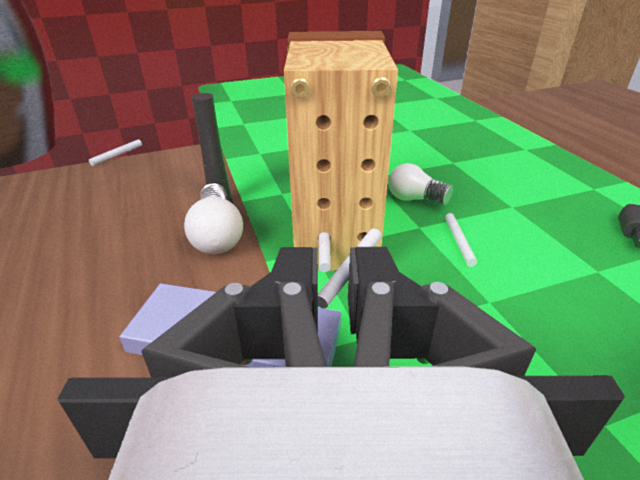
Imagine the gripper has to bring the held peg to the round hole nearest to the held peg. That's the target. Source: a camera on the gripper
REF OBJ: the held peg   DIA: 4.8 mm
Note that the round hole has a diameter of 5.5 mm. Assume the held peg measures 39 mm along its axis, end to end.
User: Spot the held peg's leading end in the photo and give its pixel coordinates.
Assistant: [375, 234]

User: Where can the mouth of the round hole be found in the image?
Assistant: [365, 203]

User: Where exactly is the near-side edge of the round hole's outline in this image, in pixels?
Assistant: [364, 198]

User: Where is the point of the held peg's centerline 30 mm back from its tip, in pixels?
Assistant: [334, 284]

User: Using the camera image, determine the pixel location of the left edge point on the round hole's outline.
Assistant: [359, 204]

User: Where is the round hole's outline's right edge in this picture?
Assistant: [372, 202]

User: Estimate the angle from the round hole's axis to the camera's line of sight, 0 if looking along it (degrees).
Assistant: 32°

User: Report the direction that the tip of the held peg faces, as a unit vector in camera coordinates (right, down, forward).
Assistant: [0.50, -0.53, 0.68]

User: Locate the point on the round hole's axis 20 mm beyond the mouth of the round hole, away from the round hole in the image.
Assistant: [370, 231]

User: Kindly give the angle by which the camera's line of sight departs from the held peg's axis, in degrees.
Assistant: 42°

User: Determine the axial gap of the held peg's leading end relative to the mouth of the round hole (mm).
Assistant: 28.1 mm

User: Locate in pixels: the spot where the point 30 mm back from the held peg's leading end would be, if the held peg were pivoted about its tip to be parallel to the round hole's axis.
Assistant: [385, 292]

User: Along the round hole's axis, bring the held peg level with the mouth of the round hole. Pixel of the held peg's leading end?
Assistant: [367, 194]

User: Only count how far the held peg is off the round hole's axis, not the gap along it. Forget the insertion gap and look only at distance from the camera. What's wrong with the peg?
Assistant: Too close to the camera.

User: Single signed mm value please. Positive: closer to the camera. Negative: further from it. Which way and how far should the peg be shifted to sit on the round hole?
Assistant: -4.2

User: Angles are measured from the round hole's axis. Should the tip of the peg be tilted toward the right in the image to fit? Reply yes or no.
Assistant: no

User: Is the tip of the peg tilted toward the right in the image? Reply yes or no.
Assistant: yes

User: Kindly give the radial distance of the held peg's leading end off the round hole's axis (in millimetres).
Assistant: 4.5 mm
